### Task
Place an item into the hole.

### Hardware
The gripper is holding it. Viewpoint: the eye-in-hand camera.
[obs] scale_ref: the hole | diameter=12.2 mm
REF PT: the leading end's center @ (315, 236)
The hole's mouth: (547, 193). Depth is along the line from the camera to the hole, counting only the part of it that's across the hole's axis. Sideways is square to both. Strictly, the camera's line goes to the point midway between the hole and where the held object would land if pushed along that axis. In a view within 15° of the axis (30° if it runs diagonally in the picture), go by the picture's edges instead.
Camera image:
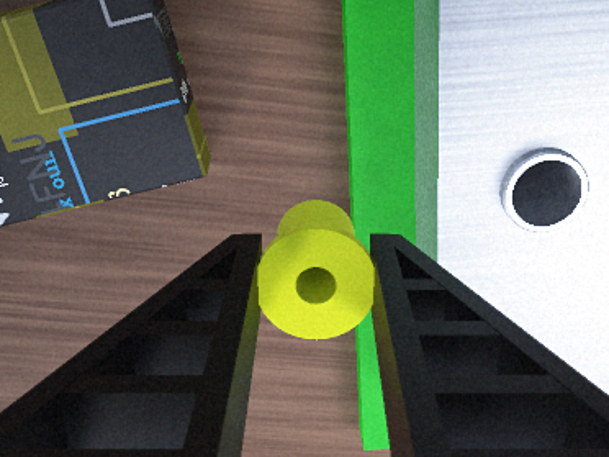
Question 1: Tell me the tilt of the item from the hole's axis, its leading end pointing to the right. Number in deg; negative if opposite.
2.0
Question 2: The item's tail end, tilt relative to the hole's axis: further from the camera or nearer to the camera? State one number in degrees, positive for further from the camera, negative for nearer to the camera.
-3.8
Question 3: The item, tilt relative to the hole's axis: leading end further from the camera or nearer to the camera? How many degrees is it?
Further, 3.8°
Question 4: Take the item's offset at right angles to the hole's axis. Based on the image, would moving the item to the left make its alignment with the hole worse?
Yes
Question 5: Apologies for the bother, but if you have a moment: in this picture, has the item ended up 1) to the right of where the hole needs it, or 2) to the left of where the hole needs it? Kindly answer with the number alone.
2
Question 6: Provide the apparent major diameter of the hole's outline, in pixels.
74 px
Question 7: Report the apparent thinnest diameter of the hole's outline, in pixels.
63 px
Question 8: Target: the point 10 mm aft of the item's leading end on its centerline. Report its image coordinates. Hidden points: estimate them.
(315, 263)
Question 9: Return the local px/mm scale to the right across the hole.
6.0
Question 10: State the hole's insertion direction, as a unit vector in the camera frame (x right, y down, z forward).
[-0.06, -0.38, 0.92]
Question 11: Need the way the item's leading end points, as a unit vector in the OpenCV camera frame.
[0.00, -0.34, 0.94]
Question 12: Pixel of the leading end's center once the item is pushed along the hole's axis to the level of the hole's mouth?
(311, 204)
